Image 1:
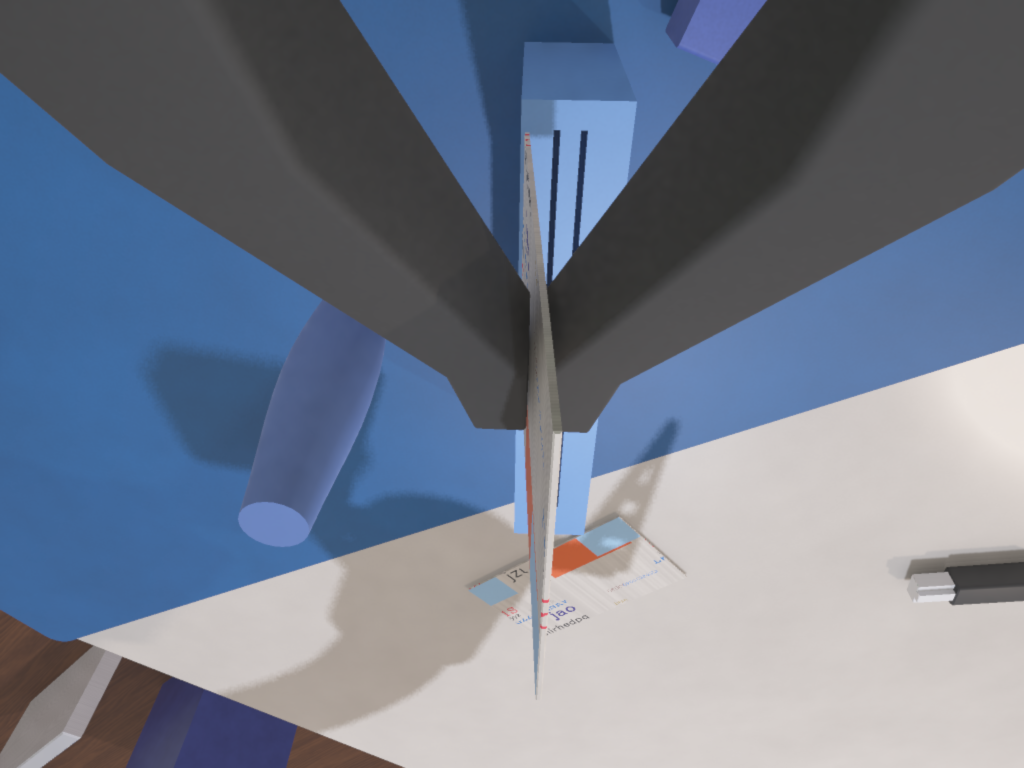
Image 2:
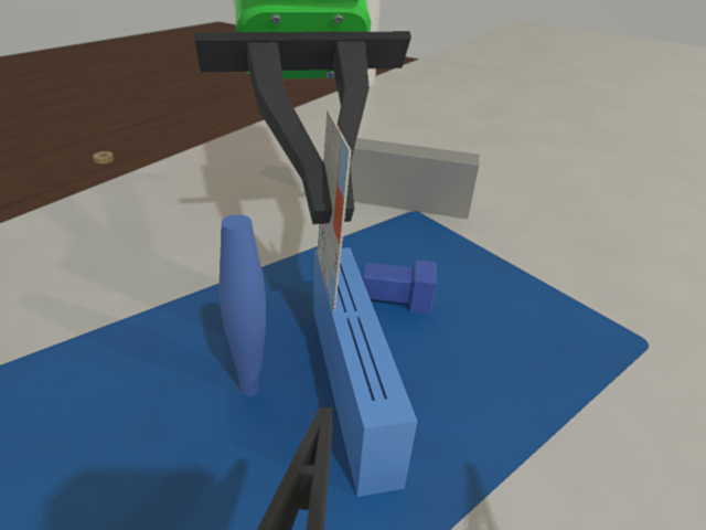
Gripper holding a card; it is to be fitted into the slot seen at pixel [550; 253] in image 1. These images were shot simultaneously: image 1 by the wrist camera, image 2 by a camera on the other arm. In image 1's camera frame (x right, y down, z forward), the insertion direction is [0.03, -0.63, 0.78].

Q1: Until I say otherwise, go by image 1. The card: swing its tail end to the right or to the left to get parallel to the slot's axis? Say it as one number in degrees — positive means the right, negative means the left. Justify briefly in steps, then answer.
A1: Tip at [524, 255]
50 mm back along its center line: [533, 402]
If it were straight, that would be at [520, 402]
The difference has a component of 13.3 px to the right
At about 6.11 px/mm, that's 13.3 / 6.11 = 2.2 mm
Its tail end leans asin(2.2 / 50) = 3° that way, so its tip points to the left
=> -3

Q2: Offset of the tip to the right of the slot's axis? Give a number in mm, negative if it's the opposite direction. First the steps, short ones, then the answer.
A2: Tip at [524, 255], slot at [550, 253]
Gap along the axis ≈ 1.4 mm
Pushed straight in, it lands at [524, 252]
Its miss has a component of 26.5 px to the left
Scale that way ≈ 4.47 px/mm
Offset = 26.5 / 4.47 = 5.9 mm
=> -5.9
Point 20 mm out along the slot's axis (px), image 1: [552, 301]
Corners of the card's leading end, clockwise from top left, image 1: [524, 139], [529, 139], [523, 349], [520, 349]
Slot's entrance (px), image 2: [335, 281]
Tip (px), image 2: [325, 280]
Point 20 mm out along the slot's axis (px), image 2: [337, 251]
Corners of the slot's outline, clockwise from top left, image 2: [326, 255], [328, 255], [346, 311], [344, 311]
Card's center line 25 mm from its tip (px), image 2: [328, 241]
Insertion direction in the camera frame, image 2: [-0.05, 0.82, 0.56]
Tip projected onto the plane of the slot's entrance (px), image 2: [325, 282]
